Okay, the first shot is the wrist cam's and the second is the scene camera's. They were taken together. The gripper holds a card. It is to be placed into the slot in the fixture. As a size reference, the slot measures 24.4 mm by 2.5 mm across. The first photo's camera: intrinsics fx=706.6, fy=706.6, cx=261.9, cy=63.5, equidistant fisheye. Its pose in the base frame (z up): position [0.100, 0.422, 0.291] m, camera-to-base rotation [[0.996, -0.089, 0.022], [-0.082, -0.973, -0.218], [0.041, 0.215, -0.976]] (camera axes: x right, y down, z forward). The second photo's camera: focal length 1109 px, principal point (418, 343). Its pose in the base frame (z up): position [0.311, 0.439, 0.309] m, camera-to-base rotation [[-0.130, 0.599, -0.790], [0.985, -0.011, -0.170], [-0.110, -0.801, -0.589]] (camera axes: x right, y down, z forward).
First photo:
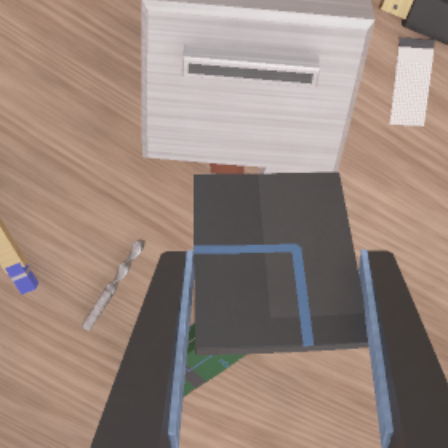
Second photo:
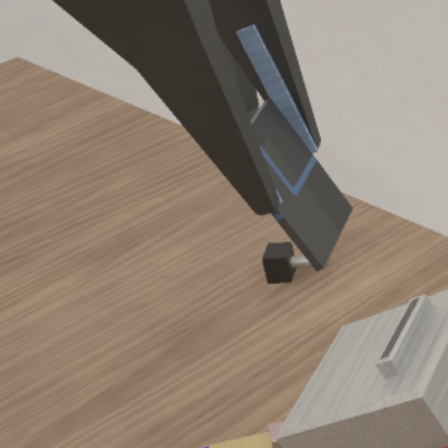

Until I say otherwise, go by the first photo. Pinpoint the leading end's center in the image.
(266, 176)
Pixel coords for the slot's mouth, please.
(250, 73)
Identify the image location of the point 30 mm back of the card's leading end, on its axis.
(282, 337)
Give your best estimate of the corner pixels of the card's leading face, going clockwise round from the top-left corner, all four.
(193, 173), (339, 170), (337, 179), (193, 181)
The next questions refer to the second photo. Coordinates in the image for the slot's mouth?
(400, 327)
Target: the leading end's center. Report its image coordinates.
(335, 239)
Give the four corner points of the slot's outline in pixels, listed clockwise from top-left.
(412, 299), (420, 297), (388, 356), (379, 359)
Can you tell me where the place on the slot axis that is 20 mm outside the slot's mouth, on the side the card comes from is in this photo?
(356, 260)
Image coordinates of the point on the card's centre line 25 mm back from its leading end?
(268, 152)
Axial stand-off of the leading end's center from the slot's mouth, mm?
27.8 mm
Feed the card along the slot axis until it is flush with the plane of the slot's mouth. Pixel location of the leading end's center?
(399, 333)
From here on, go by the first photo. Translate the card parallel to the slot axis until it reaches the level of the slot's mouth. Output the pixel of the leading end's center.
(266, 71)
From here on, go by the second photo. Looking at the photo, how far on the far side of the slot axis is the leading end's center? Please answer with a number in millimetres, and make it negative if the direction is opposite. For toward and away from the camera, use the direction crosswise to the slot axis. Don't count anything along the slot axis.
-2.9
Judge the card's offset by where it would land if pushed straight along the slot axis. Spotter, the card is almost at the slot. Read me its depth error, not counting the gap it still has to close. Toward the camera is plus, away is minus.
+2.9 mm
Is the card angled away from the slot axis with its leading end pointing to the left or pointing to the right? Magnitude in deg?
right, 4 deg
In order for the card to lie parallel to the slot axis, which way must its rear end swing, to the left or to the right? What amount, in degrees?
right, 4 deg
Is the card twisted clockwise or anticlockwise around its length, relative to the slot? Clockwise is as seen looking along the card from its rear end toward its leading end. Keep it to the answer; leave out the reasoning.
anticlockwise
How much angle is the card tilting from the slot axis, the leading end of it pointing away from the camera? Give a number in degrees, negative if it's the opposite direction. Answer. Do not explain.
3
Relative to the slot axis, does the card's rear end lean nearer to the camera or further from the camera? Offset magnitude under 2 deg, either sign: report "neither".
nearer
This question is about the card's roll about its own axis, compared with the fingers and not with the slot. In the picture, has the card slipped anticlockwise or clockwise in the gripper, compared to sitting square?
clockwise
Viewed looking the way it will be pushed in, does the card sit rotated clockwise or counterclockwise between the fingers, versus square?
clockwise
